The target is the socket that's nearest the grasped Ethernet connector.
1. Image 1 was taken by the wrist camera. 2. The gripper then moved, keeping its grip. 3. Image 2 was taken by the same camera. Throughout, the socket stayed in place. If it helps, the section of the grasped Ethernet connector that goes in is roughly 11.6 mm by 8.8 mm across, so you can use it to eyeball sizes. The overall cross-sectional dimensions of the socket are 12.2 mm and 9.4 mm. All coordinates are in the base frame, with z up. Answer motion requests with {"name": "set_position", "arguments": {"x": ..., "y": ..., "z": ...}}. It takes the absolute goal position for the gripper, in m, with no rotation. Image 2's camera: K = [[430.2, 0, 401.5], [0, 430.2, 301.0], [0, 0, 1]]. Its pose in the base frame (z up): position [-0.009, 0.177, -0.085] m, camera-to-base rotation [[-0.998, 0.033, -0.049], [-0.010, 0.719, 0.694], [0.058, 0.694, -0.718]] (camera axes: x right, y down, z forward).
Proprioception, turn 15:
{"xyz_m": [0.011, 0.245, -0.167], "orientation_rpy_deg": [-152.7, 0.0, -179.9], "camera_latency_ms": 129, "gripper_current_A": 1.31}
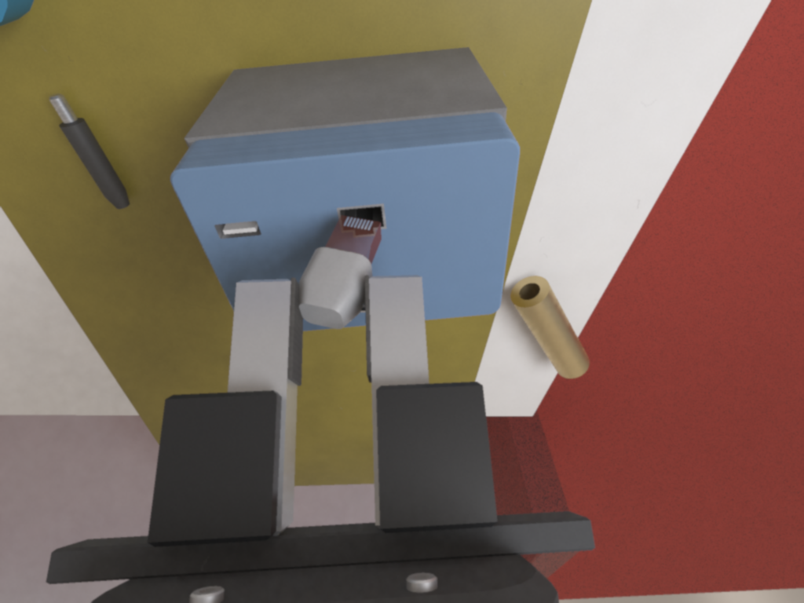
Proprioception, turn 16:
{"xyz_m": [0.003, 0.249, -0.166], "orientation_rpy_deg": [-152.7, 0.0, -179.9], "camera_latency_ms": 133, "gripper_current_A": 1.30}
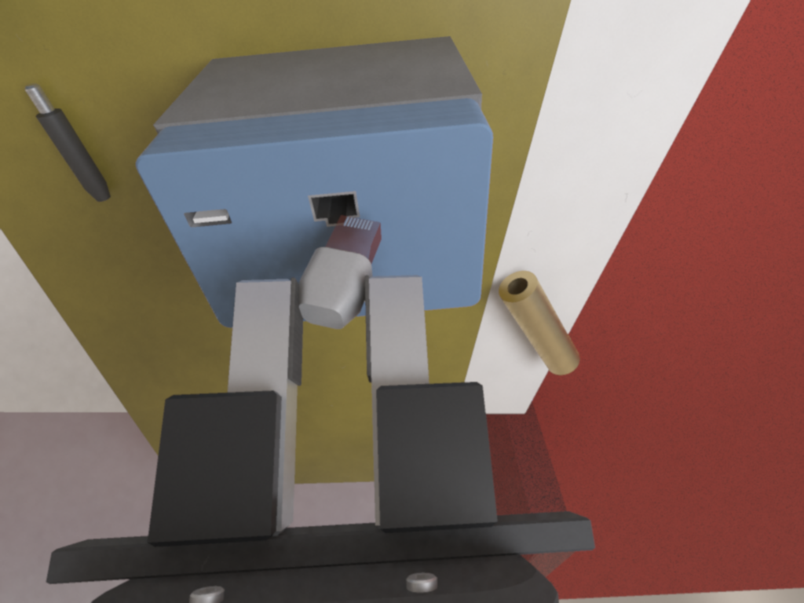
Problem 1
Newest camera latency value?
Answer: 133 ms
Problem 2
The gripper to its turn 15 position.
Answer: {"name": "set_position", "arguments": {"x": 0.011, "y": 0.245, "z": -0.167}}
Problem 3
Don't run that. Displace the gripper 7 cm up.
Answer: {"name": "set_position", "arguments": {"x": 0.003, "y": 0.249, "z": -0.096}}
